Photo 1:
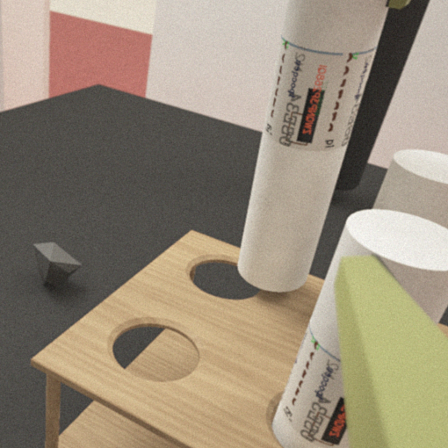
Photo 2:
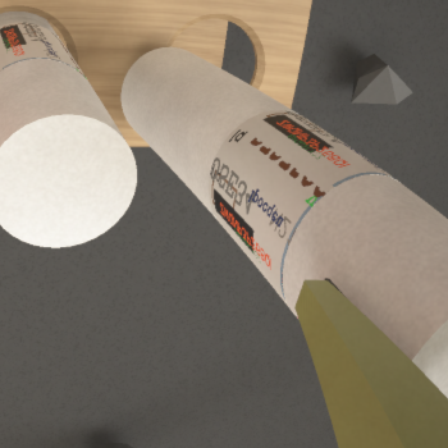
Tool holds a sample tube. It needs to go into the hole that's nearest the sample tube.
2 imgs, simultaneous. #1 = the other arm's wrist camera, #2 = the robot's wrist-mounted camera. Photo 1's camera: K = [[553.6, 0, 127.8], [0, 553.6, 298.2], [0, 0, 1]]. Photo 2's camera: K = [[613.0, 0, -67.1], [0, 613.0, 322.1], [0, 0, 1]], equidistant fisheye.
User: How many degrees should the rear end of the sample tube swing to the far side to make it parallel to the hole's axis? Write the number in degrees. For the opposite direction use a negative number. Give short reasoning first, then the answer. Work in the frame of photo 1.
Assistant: If it were straight, the sample tube would be seen about 60° from end-on
It's seen about 53° from end-on
Its rear end leans 60 - 53 = 7° to the near side, so its tip points to the far side
So: 7
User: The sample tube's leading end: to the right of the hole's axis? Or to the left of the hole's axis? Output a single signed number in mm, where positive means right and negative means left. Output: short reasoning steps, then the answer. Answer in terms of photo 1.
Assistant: Tip at (271,271), hole at (225,275)
Gap along the axis ≈ 6.4 mm
Pushed straight in, it lands at (268,284)
Its miss has a component of 42.9 px right
Scale that way ≈ 2.38 px/mm
Offset = 42.9 / 2.38 = 18.0 mm
So: 18.0
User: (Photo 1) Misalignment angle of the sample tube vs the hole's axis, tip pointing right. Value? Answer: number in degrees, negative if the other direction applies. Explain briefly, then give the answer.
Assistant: Tip at (271,271)
50 mm back along its center line: (298,162)
If it were straight, that would be at (305,157)
The difference has a component of 6.3 px left
At about 2.83 px/mm, that's 6.3 / 2.83 = 2.2 mm
Its rear end leans asin(2.2 / 50) = 3° that way, so its tip points right
So: 3
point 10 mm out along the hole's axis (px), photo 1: (230,256)
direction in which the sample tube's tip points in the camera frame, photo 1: [-0.02, 0.75, 0.66]
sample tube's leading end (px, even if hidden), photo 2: (167,94)
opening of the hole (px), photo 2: (214,69)
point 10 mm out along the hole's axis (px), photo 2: (228,81)
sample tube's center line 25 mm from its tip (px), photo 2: (201,121)
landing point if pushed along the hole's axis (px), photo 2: (159,86)
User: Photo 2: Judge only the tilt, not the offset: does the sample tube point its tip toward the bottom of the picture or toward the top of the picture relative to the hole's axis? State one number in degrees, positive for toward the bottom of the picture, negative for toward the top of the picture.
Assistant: 7
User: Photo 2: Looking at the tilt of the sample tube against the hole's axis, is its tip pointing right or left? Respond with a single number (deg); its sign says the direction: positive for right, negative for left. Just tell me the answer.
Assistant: 0
